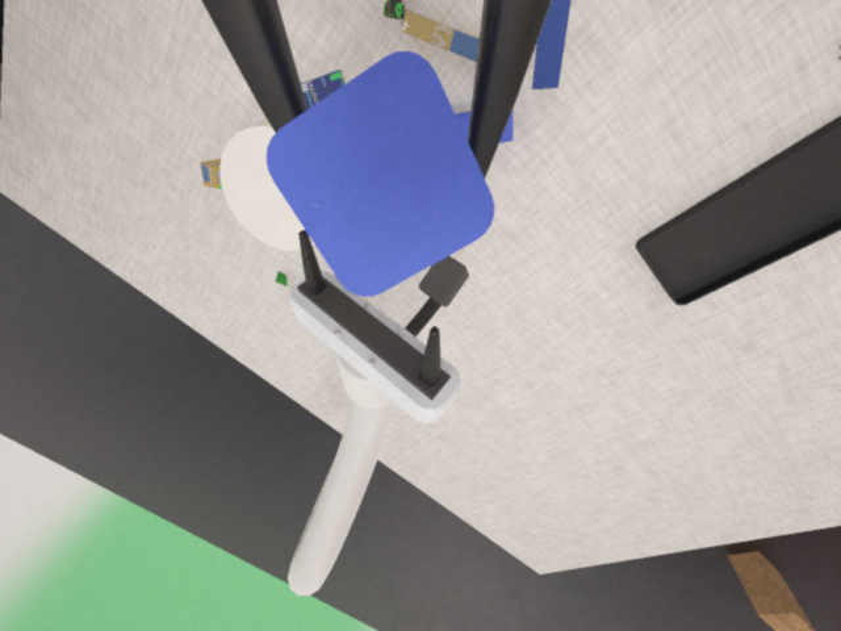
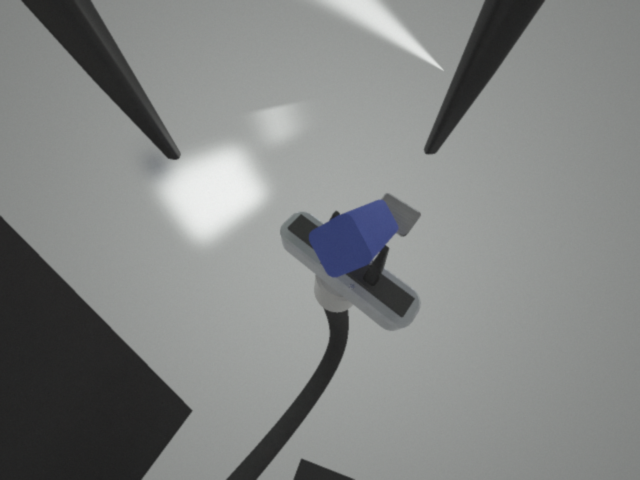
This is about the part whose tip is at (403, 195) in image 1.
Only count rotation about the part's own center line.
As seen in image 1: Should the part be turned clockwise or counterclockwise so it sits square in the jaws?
clockwise

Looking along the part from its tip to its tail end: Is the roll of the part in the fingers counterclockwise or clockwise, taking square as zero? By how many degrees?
clockwise, 28 deg
